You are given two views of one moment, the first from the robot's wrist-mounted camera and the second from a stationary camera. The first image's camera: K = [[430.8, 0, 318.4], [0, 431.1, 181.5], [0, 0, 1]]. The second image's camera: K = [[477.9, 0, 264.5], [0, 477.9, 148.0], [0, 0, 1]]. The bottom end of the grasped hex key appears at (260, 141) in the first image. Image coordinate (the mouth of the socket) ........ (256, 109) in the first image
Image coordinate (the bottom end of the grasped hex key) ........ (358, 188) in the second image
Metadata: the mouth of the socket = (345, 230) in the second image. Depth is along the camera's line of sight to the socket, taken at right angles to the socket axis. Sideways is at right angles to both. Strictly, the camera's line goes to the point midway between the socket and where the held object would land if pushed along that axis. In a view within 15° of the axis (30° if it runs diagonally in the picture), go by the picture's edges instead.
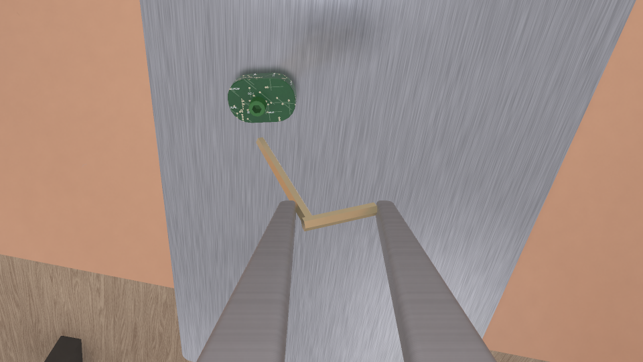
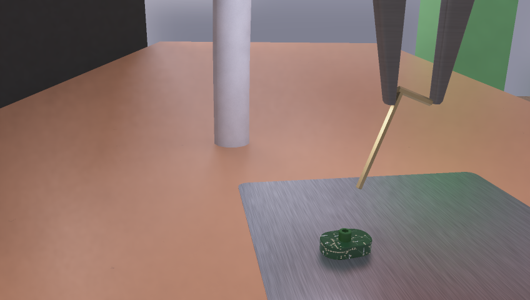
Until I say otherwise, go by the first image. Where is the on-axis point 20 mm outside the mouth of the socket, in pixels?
(250, 125)
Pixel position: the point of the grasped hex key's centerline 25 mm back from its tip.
(275, 165)
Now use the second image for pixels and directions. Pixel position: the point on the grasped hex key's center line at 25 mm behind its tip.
(373, 152)
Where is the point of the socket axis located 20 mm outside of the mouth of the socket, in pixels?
(347, 203)
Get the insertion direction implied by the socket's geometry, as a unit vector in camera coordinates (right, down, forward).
[-0.01, 0.95, 0.30]
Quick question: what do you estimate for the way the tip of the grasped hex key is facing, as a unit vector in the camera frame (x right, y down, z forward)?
[-0.36, 0.92, 0.16]
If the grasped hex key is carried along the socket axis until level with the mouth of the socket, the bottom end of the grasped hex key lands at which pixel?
(355, 231)
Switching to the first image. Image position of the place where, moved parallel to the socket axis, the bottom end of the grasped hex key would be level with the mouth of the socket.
(269, 113)
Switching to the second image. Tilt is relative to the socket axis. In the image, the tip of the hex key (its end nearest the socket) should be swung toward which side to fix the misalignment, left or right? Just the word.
right
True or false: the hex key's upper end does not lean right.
false
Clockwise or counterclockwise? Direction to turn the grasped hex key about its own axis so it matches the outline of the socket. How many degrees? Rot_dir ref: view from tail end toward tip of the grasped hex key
Hard to tell from this view: somewhere between 15.0° clockwise and 14.0° counterclockwise. A closer look or another angle would help.
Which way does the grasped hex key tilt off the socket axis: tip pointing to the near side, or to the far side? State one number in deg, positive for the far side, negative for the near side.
-11.5
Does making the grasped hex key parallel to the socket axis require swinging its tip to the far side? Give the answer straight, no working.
Yes
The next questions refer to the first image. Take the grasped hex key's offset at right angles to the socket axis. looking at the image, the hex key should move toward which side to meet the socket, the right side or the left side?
the left side
